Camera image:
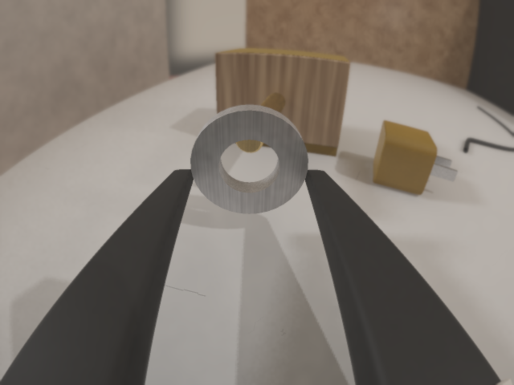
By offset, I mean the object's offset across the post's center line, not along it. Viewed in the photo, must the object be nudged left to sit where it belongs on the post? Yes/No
Yes
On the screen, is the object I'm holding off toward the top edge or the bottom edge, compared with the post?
bottom
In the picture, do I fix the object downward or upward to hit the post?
Fix it upward in the picture.
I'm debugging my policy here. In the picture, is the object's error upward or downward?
Downward
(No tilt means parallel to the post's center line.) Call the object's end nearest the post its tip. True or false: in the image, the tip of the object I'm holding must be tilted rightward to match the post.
True
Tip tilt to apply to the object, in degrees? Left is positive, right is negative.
-15°
